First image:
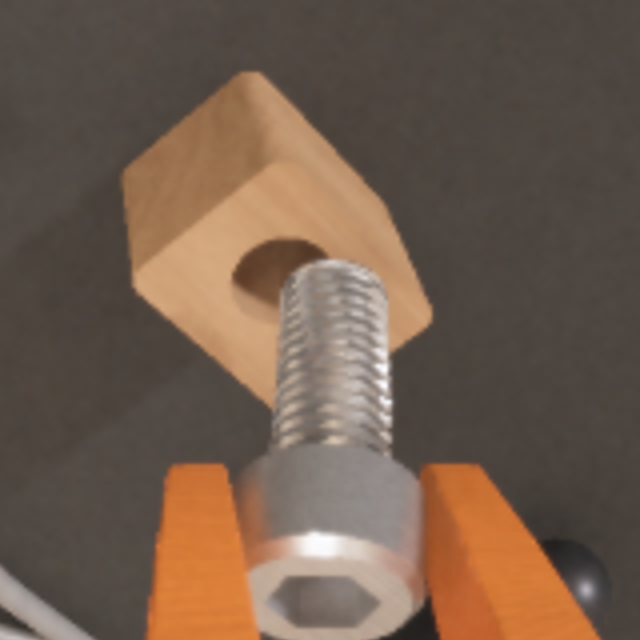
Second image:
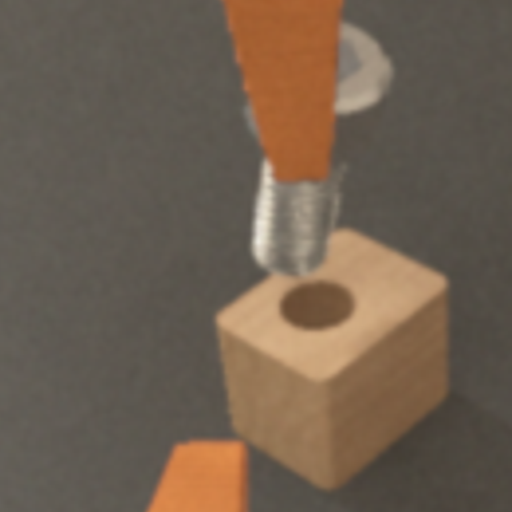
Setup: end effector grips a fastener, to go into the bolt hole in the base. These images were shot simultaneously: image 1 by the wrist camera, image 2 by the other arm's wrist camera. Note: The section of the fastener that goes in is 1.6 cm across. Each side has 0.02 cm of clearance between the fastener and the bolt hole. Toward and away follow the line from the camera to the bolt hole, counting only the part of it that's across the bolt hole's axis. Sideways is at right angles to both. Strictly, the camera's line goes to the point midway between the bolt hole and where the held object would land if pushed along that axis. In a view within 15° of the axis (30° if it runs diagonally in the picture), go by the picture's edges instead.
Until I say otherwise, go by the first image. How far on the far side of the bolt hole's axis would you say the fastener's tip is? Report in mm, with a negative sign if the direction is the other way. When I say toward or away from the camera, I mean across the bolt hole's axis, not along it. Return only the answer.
-2.6

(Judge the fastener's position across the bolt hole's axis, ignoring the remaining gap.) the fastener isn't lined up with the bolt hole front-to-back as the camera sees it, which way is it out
forward, toward the camera

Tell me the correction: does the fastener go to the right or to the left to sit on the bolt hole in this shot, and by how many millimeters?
To the left, 6.8 millimeters

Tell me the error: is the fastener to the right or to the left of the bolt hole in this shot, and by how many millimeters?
To the right, 6.8 millimeters

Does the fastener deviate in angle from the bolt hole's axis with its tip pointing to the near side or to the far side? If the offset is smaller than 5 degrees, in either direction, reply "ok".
near side

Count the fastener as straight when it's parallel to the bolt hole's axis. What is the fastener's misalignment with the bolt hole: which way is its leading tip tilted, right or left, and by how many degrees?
Right, 14 degrees

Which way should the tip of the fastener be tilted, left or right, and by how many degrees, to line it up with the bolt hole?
Left, 14 degrees

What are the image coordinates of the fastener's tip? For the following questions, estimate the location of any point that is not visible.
(334, 295)

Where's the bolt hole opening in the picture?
(283, 282)

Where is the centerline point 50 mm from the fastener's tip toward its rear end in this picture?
(322, 596)

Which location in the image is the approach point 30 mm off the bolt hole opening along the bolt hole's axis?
(318, 409)

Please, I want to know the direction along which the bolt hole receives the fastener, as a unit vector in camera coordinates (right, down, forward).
[0.00, -0.67, 0.75]

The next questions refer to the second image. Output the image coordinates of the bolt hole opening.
(317, 305)

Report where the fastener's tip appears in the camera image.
(289, 251)

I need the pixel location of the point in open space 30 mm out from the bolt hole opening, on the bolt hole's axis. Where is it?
(307, 186)

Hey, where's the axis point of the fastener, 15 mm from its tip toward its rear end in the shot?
(298, 200)

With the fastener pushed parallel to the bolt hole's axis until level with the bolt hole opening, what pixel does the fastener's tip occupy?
(293, 290)

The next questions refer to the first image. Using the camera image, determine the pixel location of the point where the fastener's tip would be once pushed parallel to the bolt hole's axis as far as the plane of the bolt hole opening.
(321, 255)
